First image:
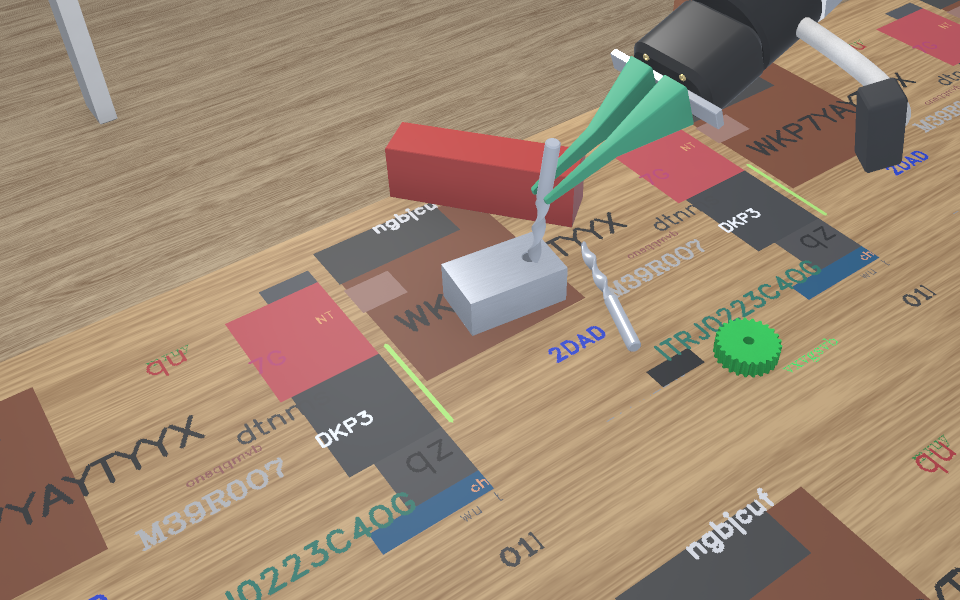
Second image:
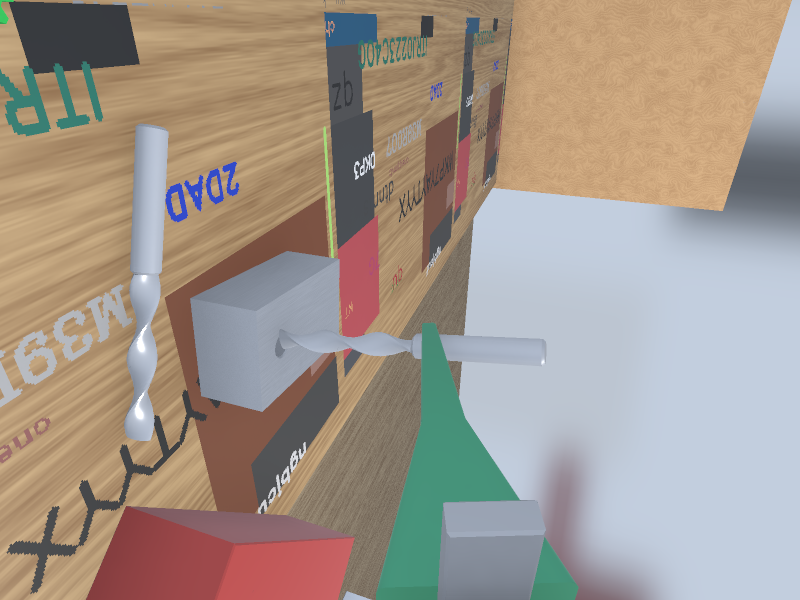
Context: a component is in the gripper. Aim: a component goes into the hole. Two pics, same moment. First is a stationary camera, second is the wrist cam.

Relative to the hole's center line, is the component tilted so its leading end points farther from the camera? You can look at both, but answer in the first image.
yes

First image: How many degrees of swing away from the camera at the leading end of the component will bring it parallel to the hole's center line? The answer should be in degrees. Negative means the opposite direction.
-7

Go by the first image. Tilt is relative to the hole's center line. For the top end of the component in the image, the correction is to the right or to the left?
left

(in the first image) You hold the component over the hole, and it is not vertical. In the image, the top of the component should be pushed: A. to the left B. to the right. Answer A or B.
A

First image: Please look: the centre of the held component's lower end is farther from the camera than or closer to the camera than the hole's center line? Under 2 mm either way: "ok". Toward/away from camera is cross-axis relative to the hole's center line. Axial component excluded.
closer

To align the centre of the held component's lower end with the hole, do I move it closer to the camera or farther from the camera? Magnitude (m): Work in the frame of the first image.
farther, 0.0029 m
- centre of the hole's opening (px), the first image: [529, 256]
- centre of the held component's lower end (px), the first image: [533, 258]
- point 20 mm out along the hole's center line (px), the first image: [529, 235]
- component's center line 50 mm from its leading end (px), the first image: [541, 209]
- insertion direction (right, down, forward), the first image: [0.03, 0.72, 0.69]
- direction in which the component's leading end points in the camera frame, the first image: [-0.07, 0.62, 0.78]
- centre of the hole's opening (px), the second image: [282, 345]
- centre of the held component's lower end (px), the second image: [282, 339]
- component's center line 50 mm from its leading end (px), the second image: [388, 344]
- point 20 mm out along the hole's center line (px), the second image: [323, 354]
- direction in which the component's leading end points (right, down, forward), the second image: [-0.94, -0.02, 0.35]
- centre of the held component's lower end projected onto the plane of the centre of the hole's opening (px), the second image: [280, 338]
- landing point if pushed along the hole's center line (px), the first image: [533, 259]

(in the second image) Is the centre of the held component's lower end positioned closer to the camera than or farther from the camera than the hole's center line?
closer
